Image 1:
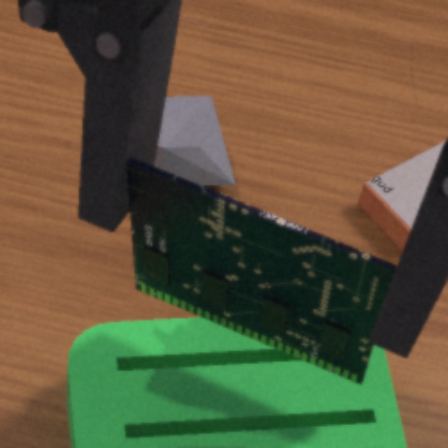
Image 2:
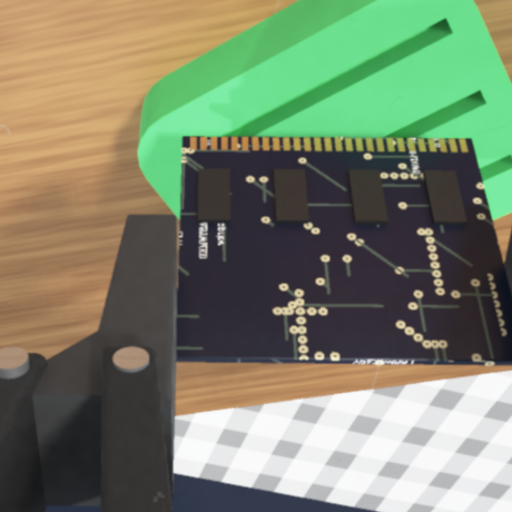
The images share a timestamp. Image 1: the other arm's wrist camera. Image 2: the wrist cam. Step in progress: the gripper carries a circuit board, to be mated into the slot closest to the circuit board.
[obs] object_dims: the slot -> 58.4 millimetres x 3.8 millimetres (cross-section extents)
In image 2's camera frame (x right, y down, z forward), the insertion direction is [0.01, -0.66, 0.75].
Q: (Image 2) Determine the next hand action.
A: Tilt the circuit board's back end 3.0 deg to the right and 10.1 deg nearer to the camera, pivoting on its leading end. Twist it 32.2 deg anticlockwise, as seen from its back end. Move the circuit board 0.8 mm to the left and 2.4 mm nearer to the camera. Then slide it straight in.
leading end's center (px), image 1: (248, 334)
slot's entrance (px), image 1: (240, 357)
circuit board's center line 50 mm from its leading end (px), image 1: (259, 215)
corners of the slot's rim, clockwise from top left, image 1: (116, 357), (359, 343), (362, 357), (117, 371)
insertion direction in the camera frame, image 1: [-0.06, 0.47, 0.88]
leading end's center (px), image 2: (326, 139)
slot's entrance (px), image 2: (314, 95)
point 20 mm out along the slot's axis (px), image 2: (324, 150)
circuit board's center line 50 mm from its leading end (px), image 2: (350, 356)
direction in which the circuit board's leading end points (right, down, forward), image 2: [0.01, -0.79, 0.62]
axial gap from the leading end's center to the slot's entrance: 12.7 mm
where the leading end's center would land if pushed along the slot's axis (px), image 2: (319, 105)
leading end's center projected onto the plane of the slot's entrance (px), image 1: (241, 366)
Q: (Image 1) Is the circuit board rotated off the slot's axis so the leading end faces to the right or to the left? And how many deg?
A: right, 3.0 deg
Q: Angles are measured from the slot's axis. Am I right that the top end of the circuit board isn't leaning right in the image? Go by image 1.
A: Yes
